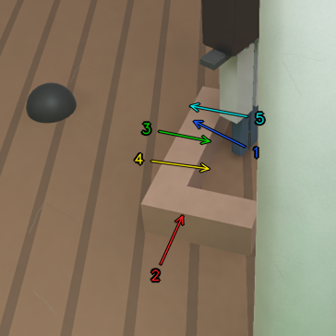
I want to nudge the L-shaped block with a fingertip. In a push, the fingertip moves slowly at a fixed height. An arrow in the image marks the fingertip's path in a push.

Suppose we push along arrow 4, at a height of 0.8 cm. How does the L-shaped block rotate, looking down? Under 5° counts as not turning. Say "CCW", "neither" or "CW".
CW

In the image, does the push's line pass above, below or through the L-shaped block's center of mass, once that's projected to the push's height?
Above it

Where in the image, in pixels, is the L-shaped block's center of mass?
[198, 173]
